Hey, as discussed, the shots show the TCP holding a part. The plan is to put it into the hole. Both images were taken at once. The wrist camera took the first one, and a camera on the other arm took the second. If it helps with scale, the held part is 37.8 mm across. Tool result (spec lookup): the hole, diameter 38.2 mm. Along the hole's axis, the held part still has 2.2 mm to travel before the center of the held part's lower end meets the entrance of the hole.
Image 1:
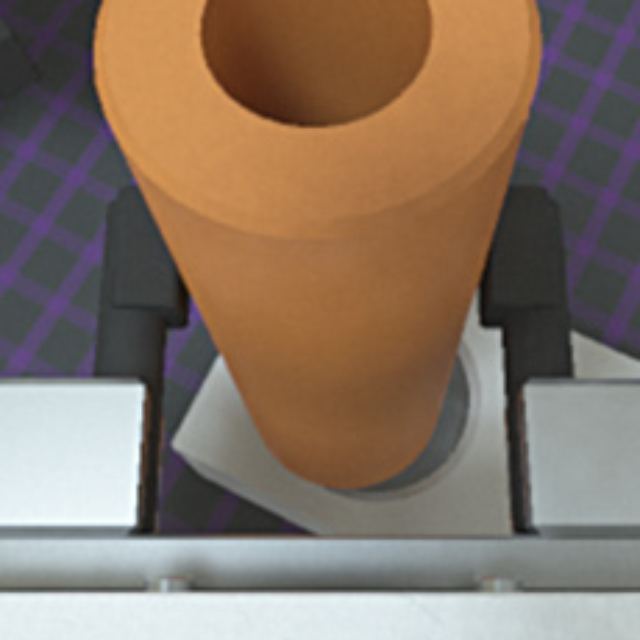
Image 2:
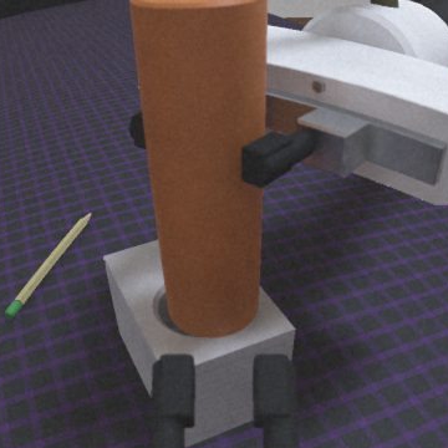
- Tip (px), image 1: (345, 391)
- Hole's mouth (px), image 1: (375, 392)
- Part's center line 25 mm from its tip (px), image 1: (342, 356)
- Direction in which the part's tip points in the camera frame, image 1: [0.03, 0.40, 0.92]
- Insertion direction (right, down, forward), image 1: [0.00, 0.35, 0.94]
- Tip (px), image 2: (213, 303)
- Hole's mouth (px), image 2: (202, 301)
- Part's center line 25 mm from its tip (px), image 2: (210, 257)
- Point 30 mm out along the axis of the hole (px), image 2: (199, 243)
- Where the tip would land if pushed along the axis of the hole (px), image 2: (213, 307)
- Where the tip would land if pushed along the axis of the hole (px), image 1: (345, 393)

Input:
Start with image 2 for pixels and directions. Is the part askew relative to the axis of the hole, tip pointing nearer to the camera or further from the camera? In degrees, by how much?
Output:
3° further

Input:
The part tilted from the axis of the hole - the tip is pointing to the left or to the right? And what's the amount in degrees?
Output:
1° right

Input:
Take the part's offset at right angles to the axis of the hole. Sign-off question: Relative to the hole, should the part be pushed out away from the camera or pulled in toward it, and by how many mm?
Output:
Out away from the camera, 4.0 mm

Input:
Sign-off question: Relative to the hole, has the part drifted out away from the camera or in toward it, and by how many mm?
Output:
In toward the camera, 4.0 mm

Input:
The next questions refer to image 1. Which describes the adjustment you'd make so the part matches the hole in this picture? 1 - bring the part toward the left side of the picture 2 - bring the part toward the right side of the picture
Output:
2

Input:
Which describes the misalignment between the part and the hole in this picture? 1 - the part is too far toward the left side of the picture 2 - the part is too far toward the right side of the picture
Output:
1
